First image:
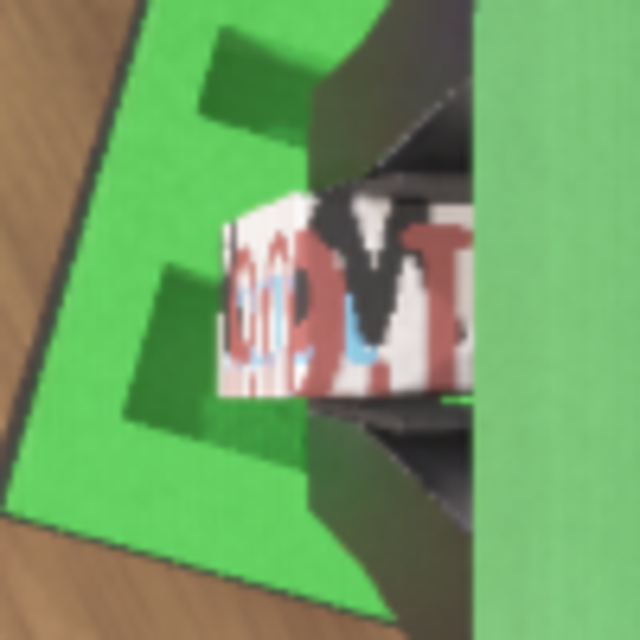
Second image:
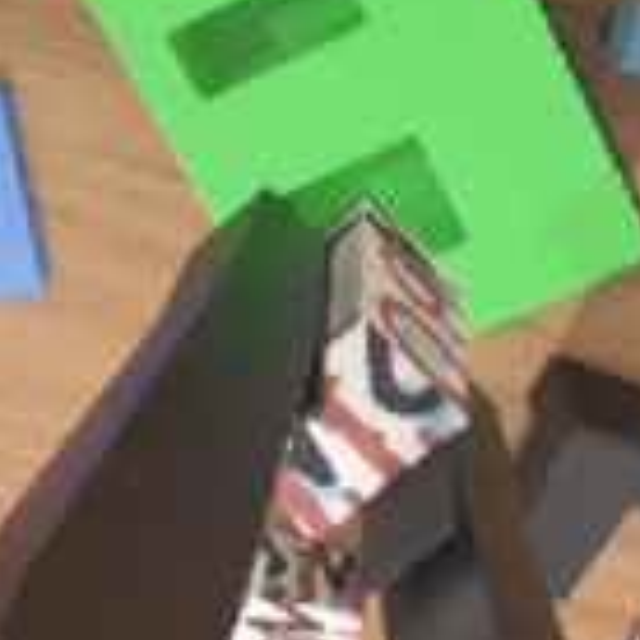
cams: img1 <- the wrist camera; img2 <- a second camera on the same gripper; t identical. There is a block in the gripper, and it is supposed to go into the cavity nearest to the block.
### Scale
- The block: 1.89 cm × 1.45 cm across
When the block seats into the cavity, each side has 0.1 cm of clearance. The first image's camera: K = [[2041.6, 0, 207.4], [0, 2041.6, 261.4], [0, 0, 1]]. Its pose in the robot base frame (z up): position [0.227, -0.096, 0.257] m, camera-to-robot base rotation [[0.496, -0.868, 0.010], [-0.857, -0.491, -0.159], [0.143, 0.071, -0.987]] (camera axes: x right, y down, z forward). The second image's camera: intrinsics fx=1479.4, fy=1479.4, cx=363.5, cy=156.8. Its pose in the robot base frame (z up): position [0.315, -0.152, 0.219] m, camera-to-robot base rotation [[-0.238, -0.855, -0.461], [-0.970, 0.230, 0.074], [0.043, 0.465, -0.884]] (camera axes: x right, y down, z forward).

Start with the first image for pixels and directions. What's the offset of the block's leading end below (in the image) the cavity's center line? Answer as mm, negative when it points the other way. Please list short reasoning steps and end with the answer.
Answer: Tip at [325, 313], cavity at [241, 368]
Gap along the axis ≈ 29.2 mm
Pushed straight in, it lands at [255, 327]
Its miss has a component of 41.5 px up in the image
Scale that way ≈ 9.93 px/mm
Offset = 41.5 / 9.93 = 4.2 mm
Answer: -4.2
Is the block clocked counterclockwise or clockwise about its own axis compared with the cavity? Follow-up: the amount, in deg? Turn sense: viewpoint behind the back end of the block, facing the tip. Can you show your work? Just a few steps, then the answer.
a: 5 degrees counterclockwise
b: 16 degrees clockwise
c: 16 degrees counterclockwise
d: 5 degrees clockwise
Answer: Across its tip, its midline runs from [324, 237] to [325, 389]
Matched to the cavity, that would run from [345, 240] to [304, 386]
So it's rolled about 16° counterclockwise
Answer: c
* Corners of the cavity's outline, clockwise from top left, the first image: [165, 260], [359, 319], [316, 476], [119, 419]
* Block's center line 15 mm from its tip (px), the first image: [370, 304]
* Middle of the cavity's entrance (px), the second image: [369, 221]
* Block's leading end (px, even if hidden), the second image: [347, 290]
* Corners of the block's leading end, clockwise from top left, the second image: [247, 298], [366, 197], [449, 281], [330, 378]
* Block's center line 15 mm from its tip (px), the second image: [342, 355]
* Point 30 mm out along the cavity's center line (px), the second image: [363, 327]
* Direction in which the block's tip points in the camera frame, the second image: [0.02, -0.35, 0.94]
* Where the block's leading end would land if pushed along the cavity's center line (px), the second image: [355, 191]
